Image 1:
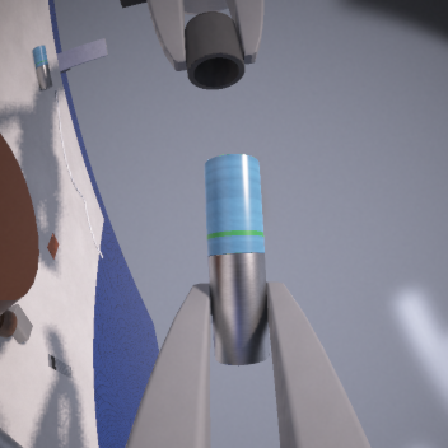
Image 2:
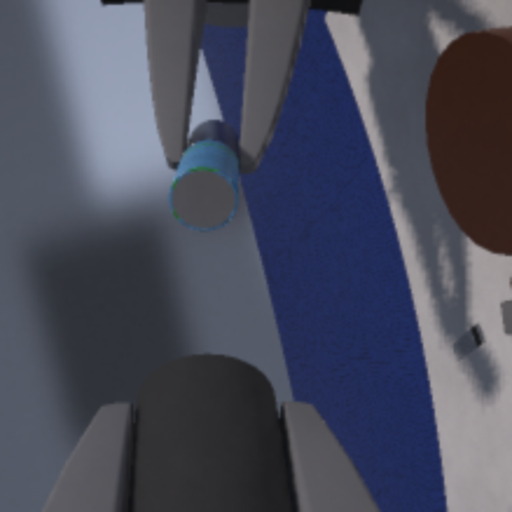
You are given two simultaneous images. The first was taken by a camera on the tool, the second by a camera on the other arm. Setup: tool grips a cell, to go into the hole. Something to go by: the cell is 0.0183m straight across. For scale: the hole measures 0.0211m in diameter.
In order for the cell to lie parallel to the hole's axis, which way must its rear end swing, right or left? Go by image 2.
Left
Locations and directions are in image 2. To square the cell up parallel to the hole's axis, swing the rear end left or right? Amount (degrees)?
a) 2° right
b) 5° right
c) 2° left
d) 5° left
d
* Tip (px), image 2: (203, 200)
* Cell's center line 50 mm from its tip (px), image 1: (239, 313)
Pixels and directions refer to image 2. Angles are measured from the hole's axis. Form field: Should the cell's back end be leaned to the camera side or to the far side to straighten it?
The back end should be leaned 5° to the camera side.
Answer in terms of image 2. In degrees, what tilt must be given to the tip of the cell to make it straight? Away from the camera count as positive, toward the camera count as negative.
+5°
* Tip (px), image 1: (231, 163)
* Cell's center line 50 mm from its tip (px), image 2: (212, 152)
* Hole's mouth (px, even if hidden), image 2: (206, 404)
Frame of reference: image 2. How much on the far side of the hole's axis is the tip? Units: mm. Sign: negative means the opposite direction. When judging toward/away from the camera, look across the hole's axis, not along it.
-15
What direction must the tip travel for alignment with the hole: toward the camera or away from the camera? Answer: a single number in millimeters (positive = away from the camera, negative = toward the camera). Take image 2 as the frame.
15
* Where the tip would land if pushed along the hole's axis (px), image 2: (210, 345)
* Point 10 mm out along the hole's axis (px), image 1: (218, 87)
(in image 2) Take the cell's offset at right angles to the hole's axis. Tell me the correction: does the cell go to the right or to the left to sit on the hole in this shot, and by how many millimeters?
To the left, 1 millimeter
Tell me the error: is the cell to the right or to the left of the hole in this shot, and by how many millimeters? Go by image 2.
To the right, 1 millimeter
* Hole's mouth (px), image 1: (216, 72)
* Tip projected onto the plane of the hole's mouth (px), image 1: (214, 50)
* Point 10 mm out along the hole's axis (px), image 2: (205, 368)
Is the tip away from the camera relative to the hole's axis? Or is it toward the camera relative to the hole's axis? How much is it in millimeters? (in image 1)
Toward, 15 mm
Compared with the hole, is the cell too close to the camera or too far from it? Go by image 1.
Too close
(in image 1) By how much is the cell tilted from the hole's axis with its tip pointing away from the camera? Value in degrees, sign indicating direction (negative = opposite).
-4
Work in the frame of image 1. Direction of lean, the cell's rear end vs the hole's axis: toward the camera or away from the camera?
Away
